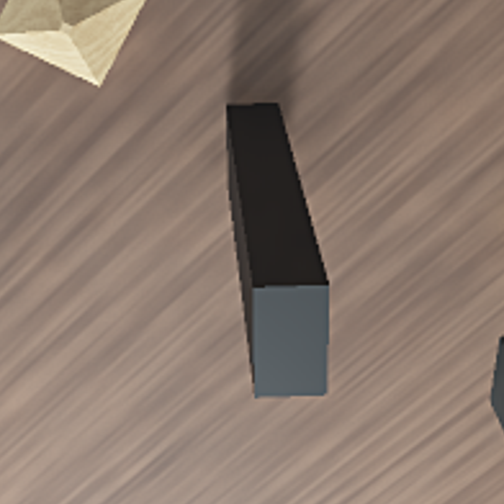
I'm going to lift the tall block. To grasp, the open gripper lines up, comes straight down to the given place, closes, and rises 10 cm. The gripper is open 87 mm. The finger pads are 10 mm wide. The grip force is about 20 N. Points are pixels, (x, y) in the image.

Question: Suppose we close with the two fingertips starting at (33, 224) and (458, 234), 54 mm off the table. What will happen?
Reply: It's held firmly, and lifts cleanly.
